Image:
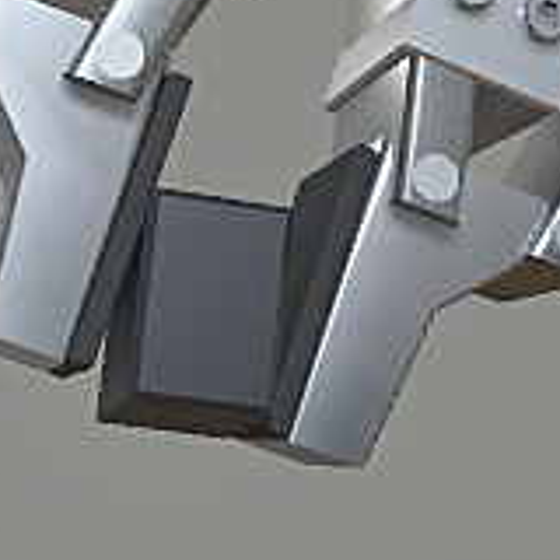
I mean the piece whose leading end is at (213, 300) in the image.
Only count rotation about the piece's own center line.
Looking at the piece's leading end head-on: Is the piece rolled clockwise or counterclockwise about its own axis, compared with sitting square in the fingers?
Counterclockwise
